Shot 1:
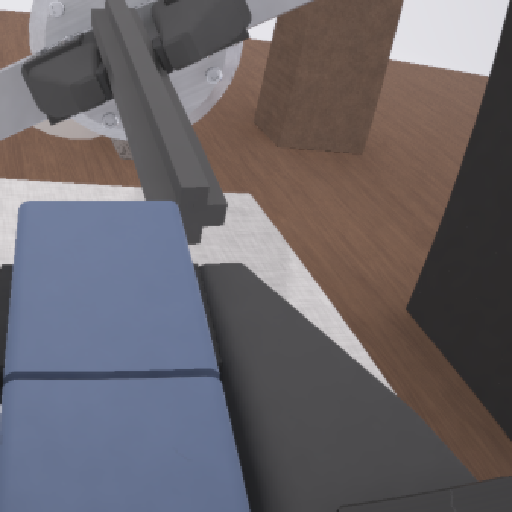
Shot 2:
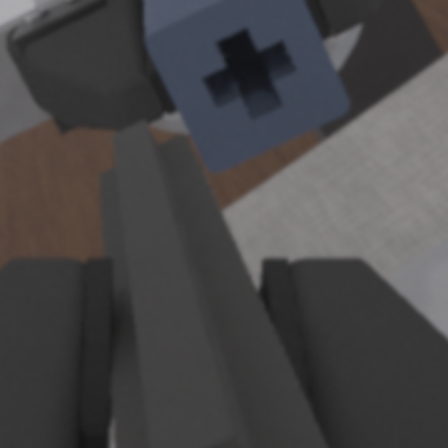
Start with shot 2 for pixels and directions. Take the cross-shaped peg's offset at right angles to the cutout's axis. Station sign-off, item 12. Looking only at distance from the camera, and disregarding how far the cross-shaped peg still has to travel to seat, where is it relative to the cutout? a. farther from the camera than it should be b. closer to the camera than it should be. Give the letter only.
a

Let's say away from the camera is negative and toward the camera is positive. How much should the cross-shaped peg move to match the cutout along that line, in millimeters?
+5.2 mm

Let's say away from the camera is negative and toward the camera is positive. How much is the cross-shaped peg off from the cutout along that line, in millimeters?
-5.2 mm

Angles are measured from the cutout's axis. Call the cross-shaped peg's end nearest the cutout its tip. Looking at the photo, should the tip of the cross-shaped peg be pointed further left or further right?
It should be pointed further right.

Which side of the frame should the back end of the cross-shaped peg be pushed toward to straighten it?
Left

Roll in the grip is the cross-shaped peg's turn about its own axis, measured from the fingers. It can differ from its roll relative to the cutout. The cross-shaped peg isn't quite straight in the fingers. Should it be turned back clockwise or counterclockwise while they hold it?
It should be turned back clockwise, 27 degrees.

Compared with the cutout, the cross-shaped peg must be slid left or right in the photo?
Right

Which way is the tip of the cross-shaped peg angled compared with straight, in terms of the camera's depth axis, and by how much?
Away from the camera, 5°

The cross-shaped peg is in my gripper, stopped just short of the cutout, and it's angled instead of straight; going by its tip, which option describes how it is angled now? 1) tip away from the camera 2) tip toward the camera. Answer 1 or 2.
1
